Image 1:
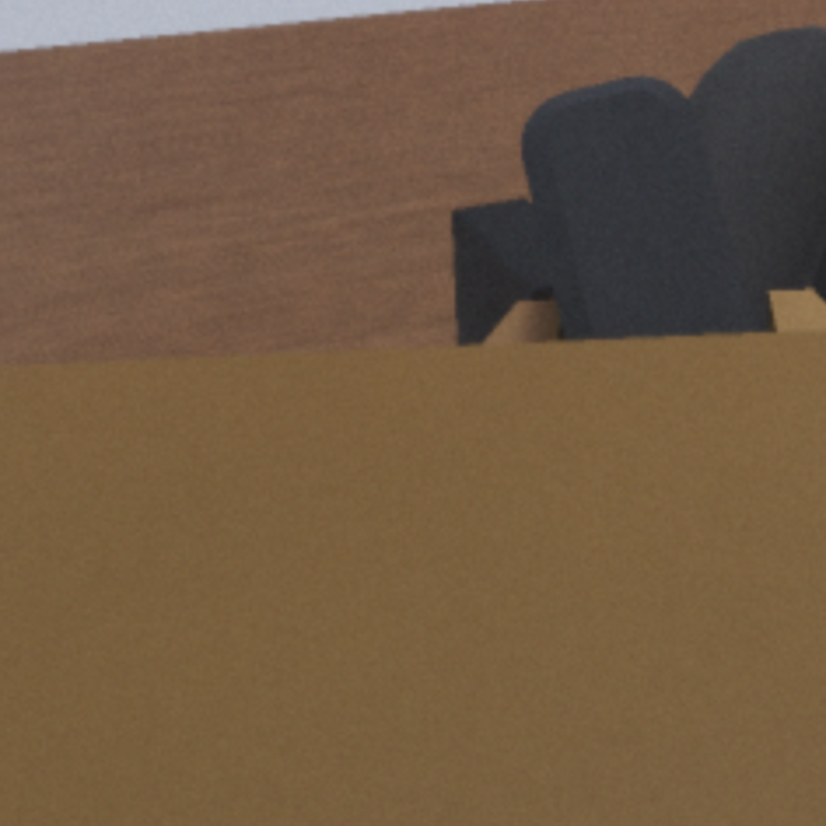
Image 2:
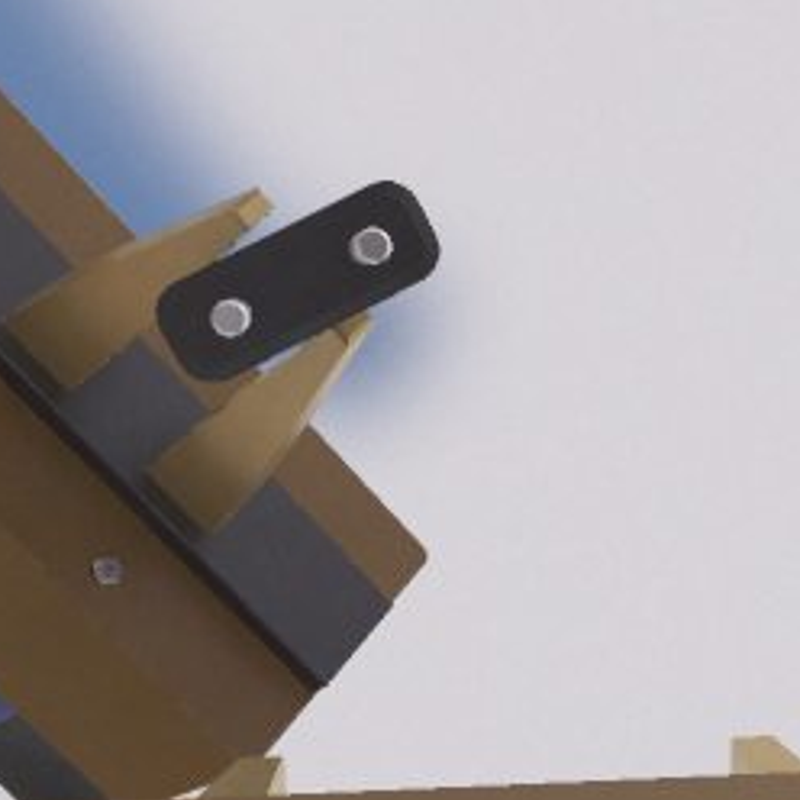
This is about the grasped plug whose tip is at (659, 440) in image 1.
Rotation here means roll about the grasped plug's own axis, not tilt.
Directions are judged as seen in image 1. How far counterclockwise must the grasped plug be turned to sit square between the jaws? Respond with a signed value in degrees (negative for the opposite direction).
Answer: -13
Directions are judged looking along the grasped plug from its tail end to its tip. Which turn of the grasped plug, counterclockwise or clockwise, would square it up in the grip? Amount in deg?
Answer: Clockwise, 13 degrees
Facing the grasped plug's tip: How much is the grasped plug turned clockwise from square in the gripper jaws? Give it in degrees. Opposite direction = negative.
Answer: 13
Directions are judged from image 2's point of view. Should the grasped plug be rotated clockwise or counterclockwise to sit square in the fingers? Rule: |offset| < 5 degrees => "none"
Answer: Counterclockwise
